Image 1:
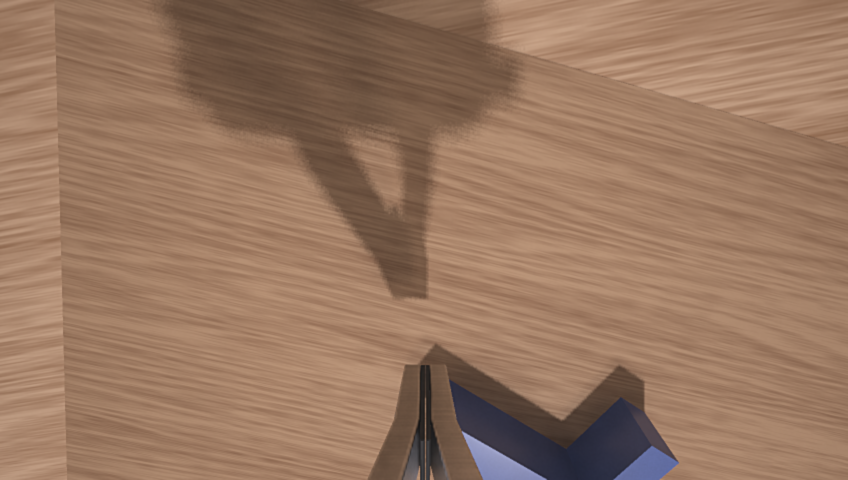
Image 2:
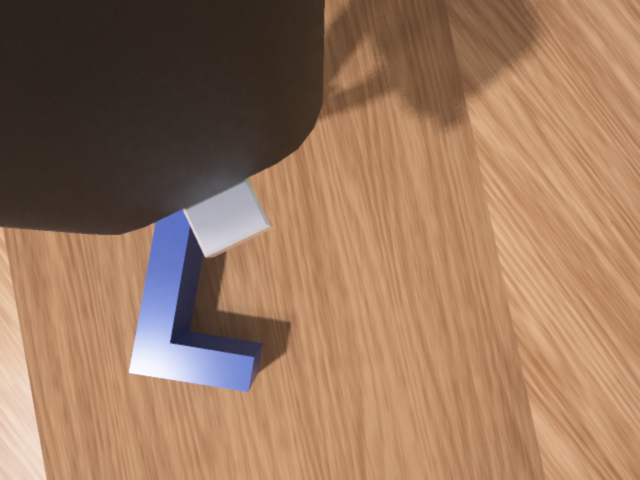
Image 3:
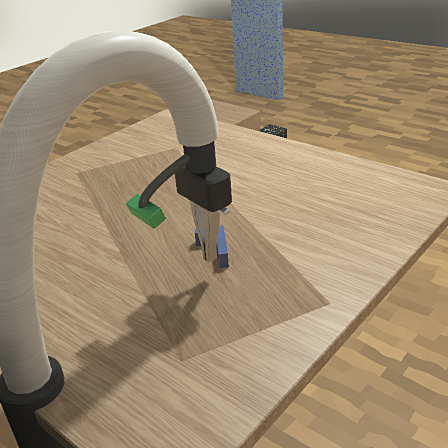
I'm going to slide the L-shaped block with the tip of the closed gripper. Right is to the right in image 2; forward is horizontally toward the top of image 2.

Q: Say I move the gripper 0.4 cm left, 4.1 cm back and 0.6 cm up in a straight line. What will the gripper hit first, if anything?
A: Nothing
